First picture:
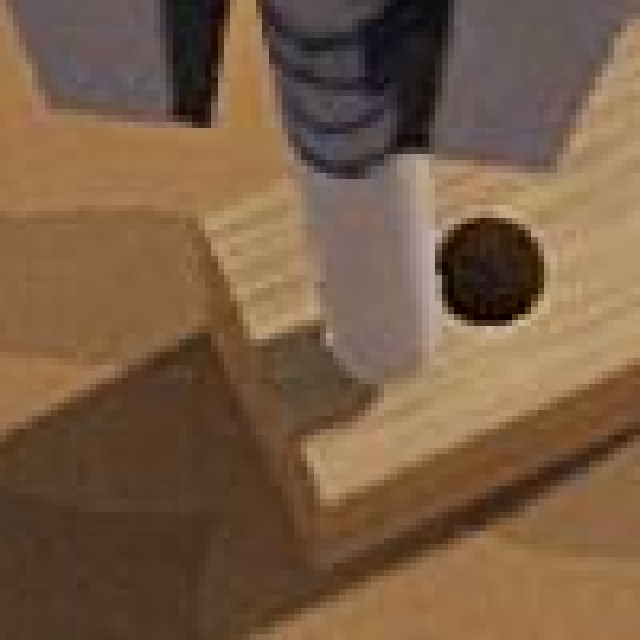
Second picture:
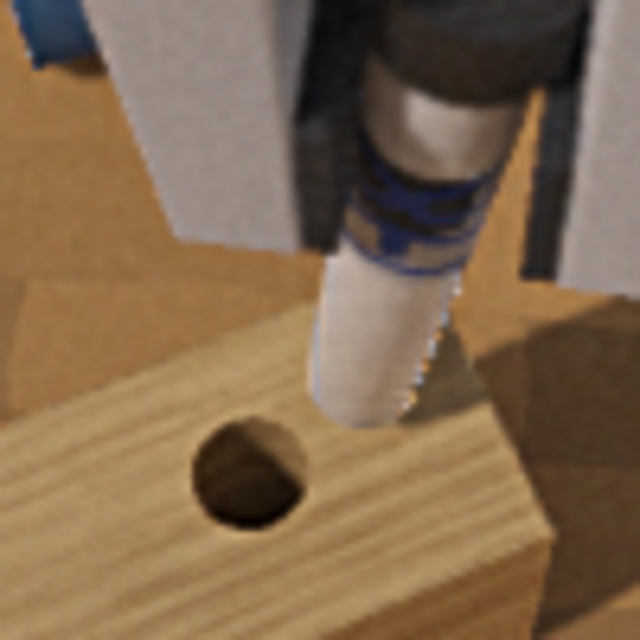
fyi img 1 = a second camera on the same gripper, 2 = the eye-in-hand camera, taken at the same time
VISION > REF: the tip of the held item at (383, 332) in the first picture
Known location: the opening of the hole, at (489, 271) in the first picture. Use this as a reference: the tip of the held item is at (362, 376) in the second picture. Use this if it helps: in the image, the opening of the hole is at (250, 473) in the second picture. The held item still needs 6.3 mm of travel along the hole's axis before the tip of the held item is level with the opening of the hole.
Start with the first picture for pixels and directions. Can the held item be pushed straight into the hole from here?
Not yet. Tilt the held item's top 5° right and 6° down in the image, pivoting on its leading end. Move the held item 10.0 mm right and 7.5 mm up in the image. Then guide it straight in.

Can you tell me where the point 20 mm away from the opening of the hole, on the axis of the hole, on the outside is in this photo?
(507, 214)

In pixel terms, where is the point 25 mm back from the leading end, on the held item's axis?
(370, 232)

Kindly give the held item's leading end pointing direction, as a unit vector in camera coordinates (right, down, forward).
[0.00, 0.41, 0.91]

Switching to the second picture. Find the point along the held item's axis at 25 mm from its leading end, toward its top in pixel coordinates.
(383, 304)

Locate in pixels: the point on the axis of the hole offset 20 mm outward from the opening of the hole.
(237, 402)

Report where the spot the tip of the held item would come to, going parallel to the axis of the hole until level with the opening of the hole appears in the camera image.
(363, 398)

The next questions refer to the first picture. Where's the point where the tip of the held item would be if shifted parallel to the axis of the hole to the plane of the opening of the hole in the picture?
(381, 347)
